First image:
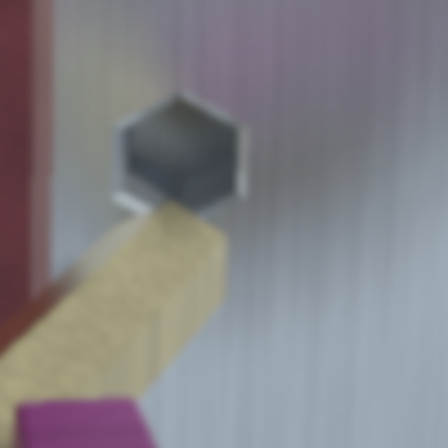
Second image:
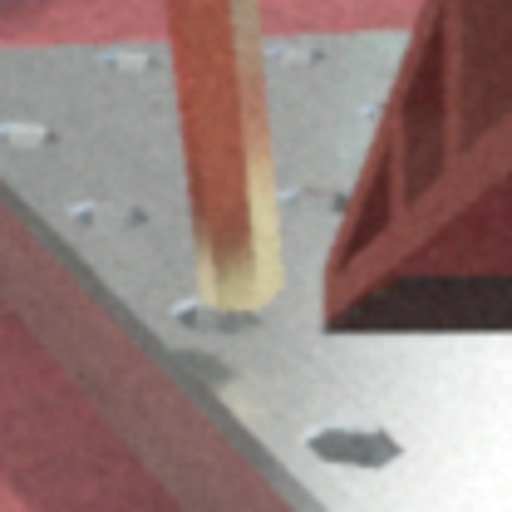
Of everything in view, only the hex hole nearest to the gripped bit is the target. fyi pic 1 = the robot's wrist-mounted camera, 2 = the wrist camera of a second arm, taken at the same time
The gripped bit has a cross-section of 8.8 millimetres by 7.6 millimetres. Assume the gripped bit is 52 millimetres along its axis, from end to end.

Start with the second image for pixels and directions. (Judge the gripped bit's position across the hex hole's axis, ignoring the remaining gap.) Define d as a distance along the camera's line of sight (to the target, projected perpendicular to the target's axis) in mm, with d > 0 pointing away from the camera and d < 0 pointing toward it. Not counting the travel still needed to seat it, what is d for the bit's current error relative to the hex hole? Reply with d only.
-4.8

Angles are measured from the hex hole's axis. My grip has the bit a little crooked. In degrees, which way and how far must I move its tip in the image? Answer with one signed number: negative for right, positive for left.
13°

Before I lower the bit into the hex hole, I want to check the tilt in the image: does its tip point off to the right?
Yes

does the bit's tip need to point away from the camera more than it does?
no

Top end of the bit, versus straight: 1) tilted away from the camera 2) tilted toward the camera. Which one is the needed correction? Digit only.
1

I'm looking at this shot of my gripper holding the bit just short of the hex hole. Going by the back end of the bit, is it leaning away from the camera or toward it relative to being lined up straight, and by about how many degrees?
Toward the camera, 7°

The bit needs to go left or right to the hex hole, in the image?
Left
